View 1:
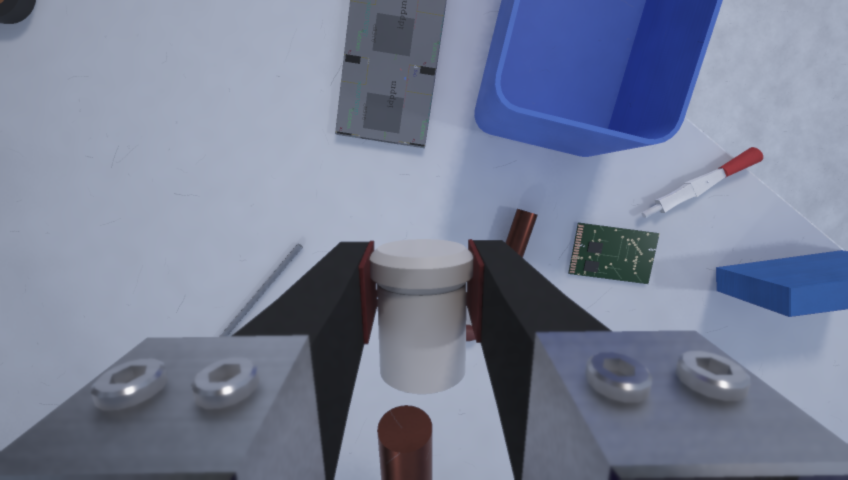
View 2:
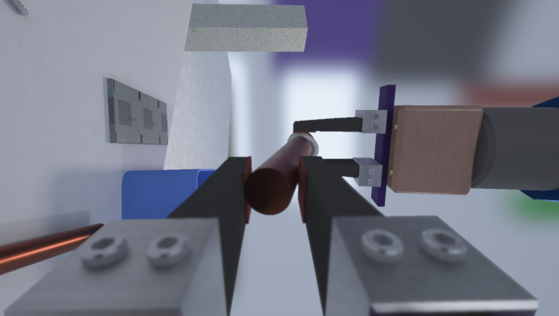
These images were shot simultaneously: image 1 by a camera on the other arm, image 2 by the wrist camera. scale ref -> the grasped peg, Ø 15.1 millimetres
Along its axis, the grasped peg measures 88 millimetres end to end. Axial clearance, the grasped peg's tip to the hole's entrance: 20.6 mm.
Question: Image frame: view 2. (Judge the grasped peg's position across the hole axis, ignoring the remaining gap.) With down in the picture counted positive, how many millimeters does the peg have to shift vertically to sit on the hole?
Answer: 5.1 mm
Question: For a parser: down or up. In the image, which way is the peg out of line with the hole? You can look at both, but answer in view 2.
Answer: up
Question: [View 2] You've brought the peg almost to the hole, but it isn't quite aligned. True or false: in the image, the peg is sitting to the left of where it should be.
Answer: True
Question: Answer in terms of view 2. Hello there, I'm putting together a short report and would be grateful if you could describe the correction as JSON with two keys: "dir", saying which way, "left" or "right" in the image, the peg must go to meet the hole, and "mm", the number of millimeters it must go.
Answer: {"dir": "right", "mm": 6.0}
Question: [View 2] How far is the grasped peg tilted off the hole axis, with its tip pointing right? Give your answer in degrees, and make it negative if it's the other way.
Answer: 12.0
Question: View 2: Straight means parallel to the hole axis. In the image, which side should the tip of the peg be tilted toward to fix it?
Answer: Left
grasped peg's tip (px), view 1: [405, 427]
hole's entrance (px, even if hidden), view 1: [422, 369]
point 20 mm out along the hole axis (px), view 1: [423, 441]
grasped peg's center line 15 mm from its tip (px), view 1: [406, 464]
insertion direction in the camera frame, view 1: [-0.01, -0.98, -0.19]
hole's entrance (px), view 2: [304, 149]
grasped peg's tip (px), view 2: [299, 147]
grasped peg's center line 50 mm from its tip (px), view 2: [287, 164]
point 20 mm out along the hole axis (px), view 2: [308, 154]
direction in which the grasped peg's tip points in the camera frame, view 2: [0.19, -0.19, 0.96]
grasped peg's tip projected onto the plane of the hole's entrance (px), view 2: [296, 143]
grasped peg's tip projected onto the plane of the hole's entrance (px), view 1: [403, 357]
